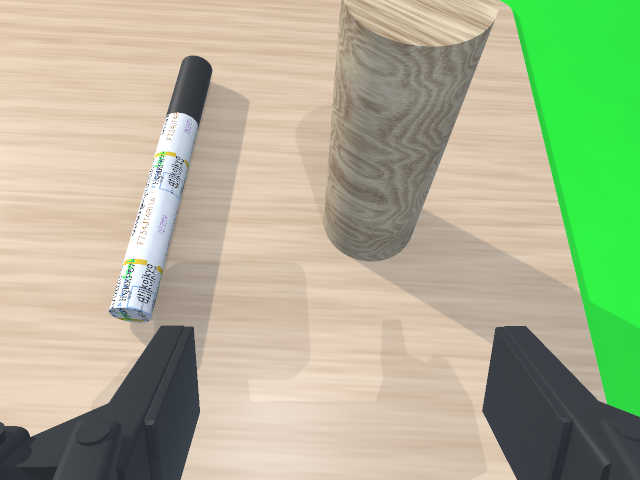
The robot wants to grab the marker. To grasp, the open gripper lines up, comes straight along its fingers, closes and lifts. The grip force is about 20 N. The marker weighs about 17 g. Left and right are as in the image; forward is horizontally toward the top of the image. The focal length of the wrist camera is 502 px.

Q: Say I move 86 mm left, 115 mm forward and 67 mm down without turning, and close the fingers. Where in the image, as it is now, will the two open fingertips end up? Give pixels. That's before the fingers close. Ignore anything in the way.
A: [63, 153] and [211, 155]

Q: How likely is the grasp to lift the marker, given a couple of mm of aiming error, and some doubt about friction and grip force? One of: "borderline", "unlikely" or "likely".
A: likely

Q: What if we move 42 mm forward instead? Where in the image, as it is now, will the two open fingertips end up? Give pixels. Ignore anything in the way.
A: [216, 213] and [462, 216]

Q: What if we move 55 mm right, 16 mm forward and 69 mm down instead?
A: [387, 379] and [565, 378]

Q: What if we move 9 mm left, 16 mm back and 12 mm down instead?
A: [160, 451] and [445, 449]

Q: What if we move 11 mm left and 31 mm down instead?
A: [177, 400] and [414, 399]

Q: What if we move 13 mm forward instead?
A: [204, 315] and [478, 316]

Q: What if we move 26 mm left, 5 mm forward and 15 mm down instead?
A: [105, 364] and [365, 363]
